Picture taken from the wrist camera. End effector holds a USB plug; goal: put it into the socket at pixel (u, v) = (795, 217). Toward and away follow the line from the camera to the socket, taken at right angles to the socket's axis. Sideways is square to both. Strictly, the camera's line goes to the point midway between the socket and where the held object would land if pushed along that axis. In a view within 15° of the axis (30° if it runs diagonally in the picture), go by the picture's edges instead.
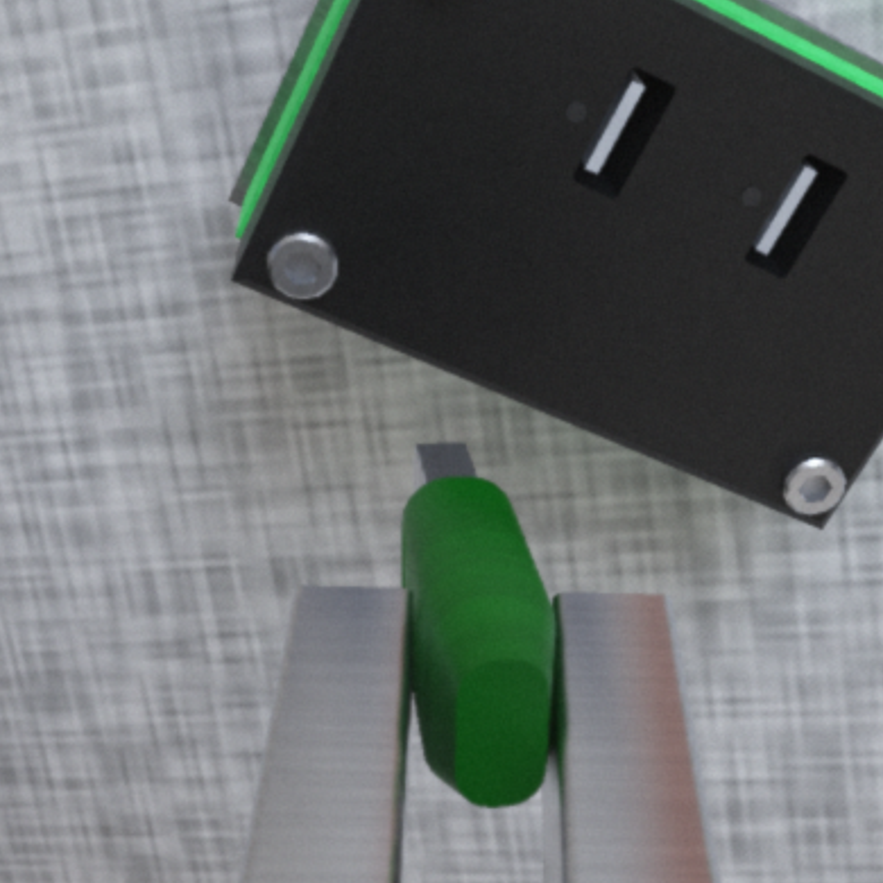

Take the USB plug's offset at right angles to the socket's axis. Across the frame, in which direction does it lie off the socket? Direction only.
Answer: left

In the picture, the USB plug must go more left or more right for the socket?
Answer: More right

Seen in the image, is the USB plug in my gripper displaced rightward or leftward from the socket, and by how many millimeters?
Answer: Leftward, 40 mm

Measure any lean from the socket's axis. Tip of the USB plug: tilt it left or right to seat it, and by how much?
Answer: Right by 6.2°

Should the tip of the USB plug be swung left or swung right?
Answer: It should be swung right.

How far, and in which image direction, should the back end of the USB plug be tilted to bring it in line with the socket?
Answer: 6.2° to the left

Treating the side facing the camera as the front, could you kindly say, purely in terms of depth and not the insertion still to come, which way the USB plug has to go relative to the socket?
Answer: Toward the front

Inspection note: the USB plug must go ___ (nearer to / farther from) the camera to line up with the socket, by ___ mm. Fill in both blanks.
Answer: Nearer to, 1 mm

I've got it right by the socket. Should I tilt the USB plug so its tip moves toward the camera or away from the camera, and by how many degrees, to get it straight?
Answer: Tip toward the camera, 4.8°

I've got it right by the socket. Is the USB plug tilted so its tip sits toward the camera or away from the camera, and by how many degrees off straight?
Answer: Tip away from the camera, 4.8°

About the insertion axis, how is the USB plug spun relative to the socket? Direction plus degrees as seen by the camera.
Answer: CCW 24.7°
